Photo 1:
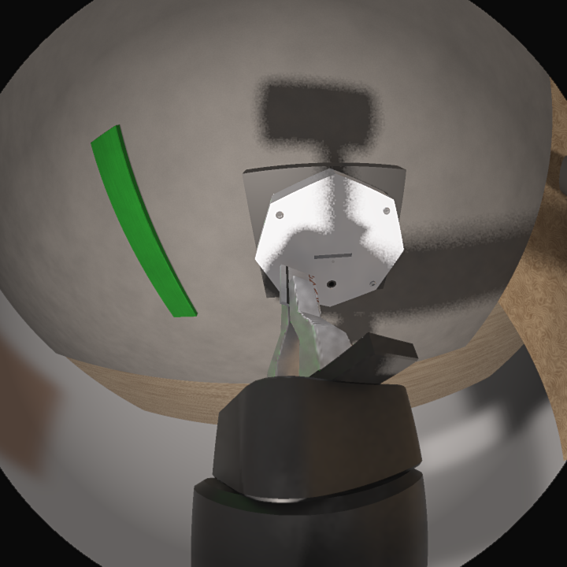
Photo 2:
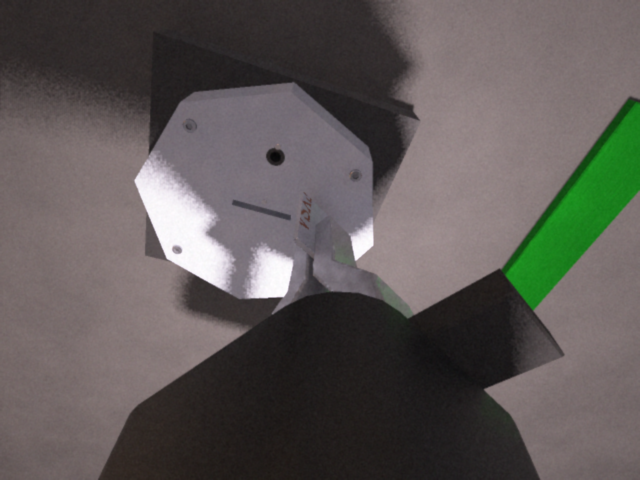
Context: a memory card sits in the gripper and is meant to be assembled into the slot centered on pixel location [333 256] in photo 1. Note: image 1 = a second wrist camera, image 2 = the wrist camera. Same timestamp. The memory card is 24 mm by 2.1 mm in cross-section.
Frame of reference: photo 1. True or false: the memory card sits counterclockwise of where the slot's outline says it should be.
False.
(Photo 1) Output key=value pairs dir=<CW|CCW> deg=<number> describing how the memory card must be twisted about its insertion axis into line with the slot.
dir=CCW deg=31
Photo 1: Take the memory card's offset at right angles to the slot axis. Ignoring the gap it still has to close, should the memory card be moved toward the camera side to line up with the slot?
Yes
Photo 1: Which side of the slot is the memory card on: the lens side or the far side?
the far side
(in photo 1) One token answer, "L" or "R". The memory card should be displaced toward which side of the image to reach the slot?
R
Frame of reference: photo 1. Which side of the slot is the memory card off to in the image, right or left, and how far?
Left, 24.4 mm
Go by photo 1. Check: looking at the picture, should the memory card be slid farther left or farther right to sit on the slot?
Farther right
